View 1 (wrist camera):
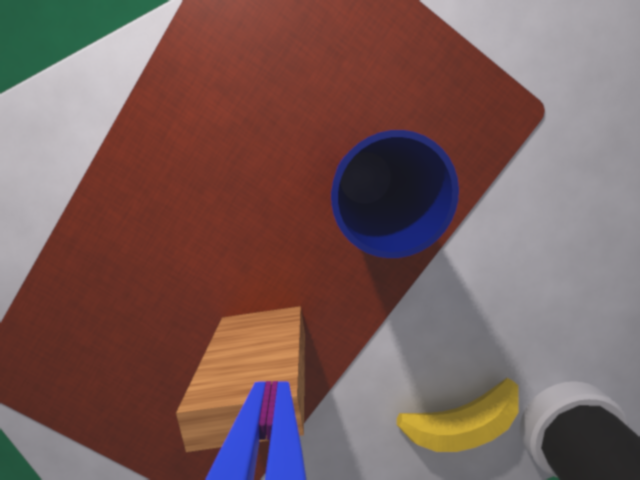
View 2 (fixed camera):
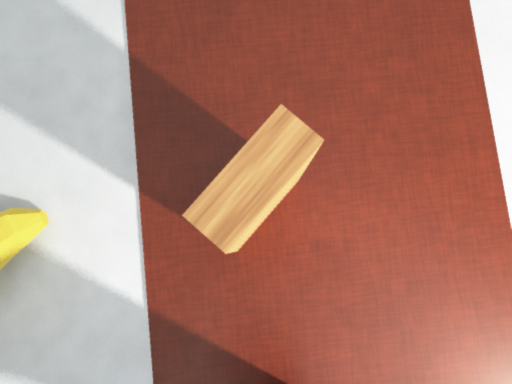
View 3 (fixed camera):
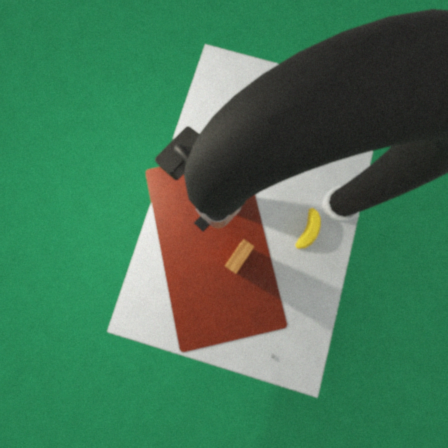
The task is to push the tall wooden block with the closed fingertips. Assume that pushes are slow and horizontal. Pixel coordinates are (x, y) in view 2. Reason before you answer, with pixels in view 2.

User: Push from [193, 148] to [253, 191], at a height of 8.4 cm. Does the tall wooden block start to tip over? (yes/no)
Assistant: Center of mass: [254, 194]
The push is 8.4 cm up, and the edge of the base is 1.3 cm past the center of mass.
Tipping takes table friction over about 0.2, and most tables have more.
Answer: yes
